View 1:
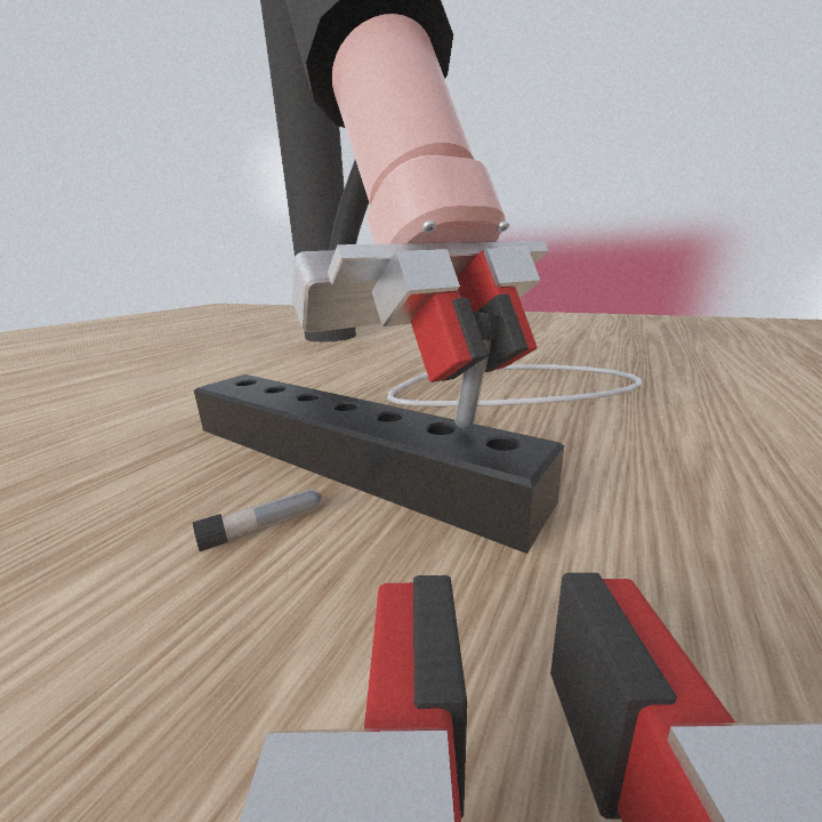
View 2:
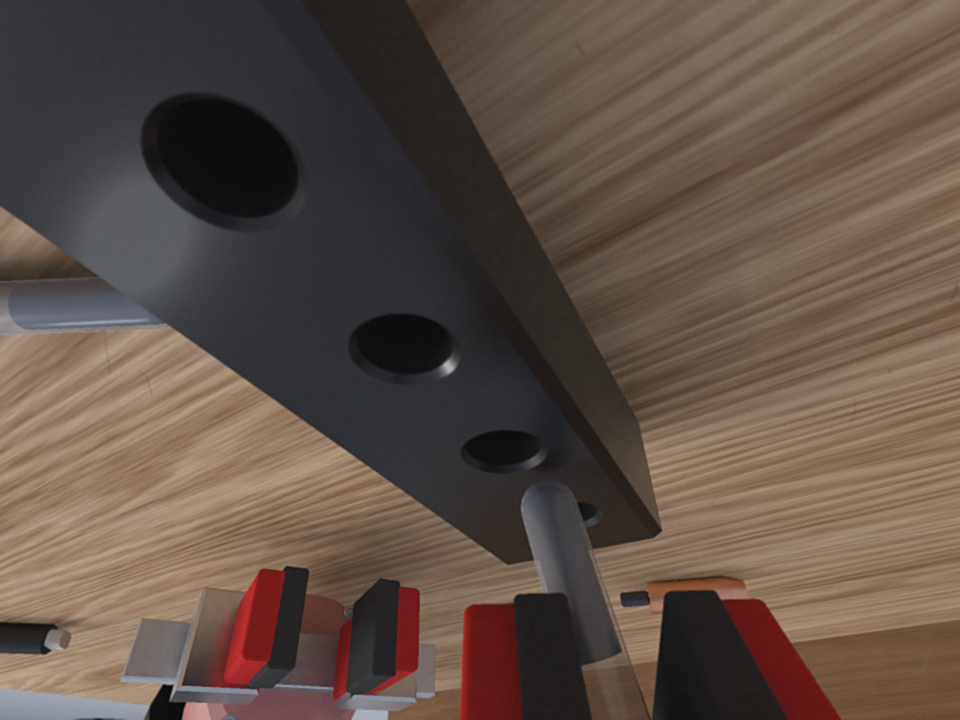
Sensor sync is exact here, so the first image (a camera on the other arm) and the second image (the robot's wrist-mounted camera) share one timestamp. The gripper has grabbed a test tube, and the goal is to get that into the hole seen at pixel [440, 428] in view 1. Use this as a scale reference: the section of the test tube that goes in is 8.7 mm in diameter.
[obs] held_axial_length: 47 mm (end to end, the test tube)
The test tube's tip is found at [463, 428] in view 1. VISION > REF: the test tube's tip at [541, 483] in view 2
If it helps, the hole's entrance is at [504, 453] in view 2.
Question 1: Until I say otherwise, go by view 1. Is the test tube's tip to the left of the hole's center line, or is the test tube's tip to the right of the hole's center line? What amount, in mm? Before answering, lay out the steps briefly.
Leading end at [463, 428], hole at [440, 428]
Gap along the axis ≈ 1.5 mm
Pushed straight in, it lands at [463, 431]
Its miss has a component of 22.3 px to the right
Scale that way ≈ 2.39 px/mm
Offset = 22.3 / 2.39 = 9.3 mm
Answer: 9.3 mm right
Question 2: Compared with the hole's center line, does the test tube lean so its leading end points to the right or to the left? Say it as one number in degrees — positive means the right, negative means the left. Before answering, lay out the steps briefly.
Leading end at [463, 428]
30 mm back along its center line: [476, 356]
If it were straight, that would be at [464, 357]
The difference has a component of 12.9 px to the right
At about 2.58 px/mm, that's 12.9 / 2.58 = 5.0 mm
Its tail end leans asin(5.0 / 30) = 10° that way, so its leading end points to the left
Answer: -10
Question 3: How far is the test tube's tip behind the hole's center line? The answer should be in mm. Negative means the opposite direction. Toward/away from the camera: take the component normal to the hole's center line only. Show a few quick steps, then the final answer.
View 1: leading end at [463, 428], hole at [440, 428]
View 2: leading end at [541, 483], hole at [504, 453]
Let g be the gap along the axis, d the offset away from view 1's camera, and s the offset to the right in view 1
s ≈ 9.3 mm
In view 1 it looks 0.1 mm out along the axis: 0.92 g + 0.4 d - 0.01 s = 0.1
In view 2 it looks 5.1 mm out along the axis: 0.87 g - 0.39 d + 0.29 s = 5.1
Solving: g = 1.5 mm, d = -2.9 mm
Answer: -2.9
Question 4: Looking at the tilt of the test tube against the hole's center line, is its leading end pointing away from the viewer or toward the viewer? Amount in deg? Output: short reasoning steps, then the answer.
Leading end at [463, 428]
30 mm back along its center line: [476, 356]
If it were straight, that would be at [464, 357]
The difference has a component of 2.0 px away from the viewer
At about 0.61 px/mm, that's 2.0 / 0.61 = 3.3 mm
Its tail end leans asin(3.3 / 30) = 6° that way, so its leading end points toward the viewer
Answer: 6° toward
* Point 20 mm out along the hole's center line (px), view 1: [440, 383]
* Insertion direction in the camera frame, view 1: [0.03, 0.93, 0.36]
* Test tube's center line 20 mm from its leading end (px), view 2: [581, 611]
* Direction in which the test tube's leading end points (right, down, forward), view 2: [-0.21, -0.77, 0.61]
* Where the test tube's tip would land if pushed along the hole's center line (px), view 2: [540, 475]
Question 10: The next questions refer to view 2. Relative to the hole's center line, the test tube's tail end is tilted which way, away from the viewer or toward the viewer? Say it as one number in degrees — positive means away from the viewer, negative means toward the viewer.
1
